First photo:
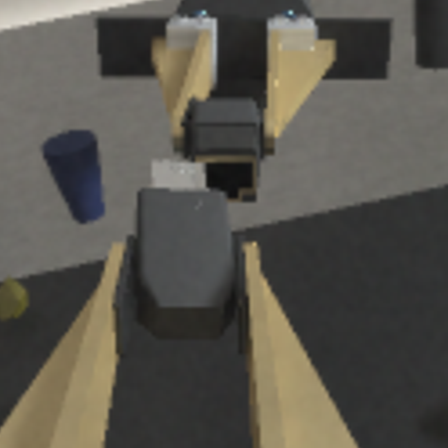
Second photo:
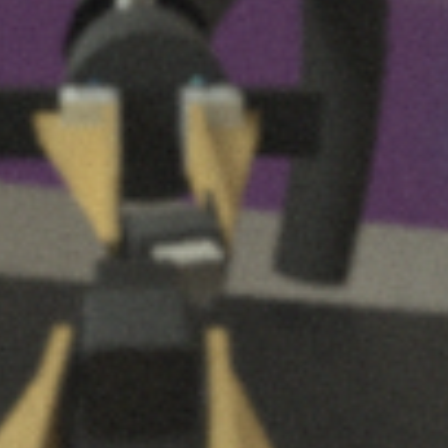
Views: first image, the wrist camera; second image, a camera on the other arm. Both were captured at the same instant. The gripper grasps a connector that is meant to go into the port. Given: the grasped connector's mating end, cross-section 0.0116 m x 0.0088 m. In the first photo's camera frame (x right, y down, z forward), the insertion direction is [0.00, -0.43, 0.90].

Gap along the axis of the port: 2 mm
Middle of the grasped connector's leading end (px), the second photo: (195, 277)
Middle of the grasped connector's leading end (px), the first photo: (176, 173)
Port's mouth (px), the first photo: (226, 176)

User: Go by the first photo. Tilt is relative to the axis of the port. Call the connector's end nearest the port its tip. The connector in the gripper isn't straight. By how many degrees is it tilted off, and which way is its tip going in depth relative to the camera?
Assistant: 12°, tip toward the camera

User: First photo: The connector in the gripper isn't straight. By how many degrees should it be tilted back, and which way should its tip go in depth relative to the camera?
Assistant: 12°, tip away from the camera
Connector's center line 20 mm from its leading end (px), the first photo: (181, 225)
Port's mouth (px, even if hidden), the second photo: (135, 291)
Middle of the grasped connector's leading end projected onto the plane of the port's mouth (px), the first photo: (177, 169)
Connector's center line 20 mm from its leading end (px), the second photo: (179, 256)
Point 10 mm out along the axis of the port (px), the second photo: (133, 269)

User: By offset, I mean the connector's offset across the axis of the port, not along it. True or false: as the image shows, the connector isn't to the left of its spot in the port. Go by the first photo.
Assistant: False

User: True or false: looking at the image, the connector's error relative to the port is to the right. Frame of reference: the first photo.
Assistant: False

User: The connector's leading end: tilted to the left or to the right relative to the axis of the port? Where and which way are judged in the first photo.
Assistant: Left

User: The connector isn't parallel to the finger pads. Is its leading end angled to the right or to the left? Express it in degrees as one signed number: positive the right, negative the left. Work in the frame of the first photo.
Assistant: -4
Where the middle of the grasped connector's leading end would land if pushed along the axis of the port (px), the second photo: (196, 283)
